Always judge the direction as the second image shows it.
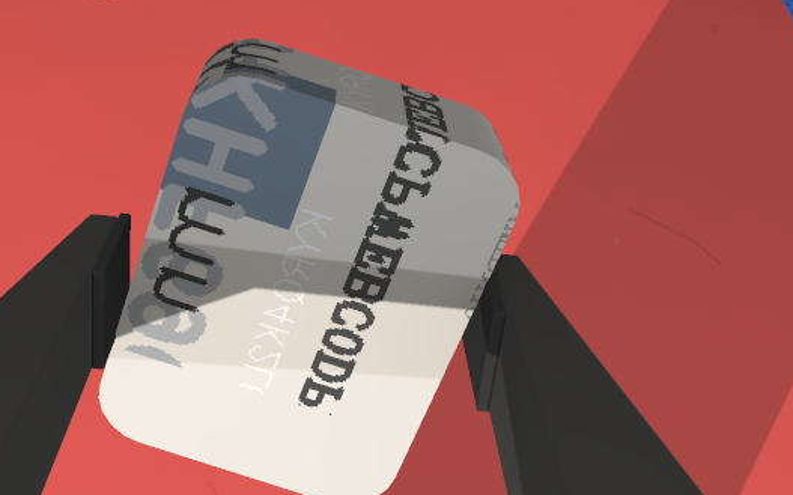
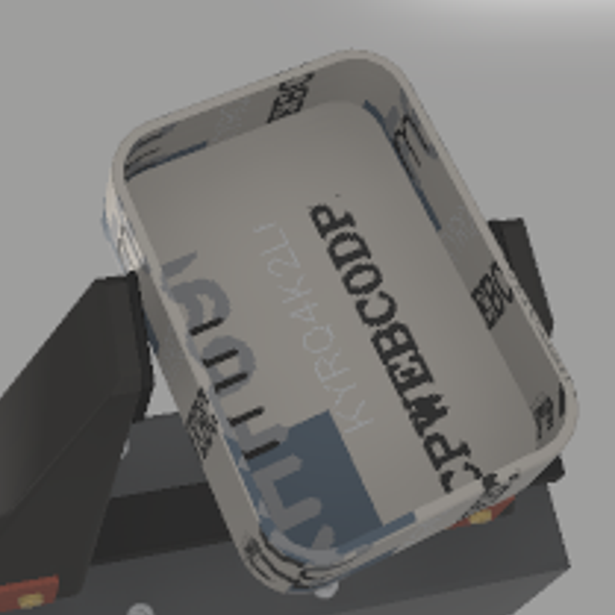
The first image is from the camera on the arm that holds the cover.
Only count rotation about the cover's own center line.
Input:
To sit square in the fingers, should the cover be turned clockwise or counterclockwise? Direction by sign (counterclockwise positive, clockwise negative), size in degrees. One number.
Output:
-14

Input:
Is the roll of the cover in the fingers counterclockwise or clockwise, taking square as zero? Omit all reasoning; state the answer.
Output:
counterclockwise

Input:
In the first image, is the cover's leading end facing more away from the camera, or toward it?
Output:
away
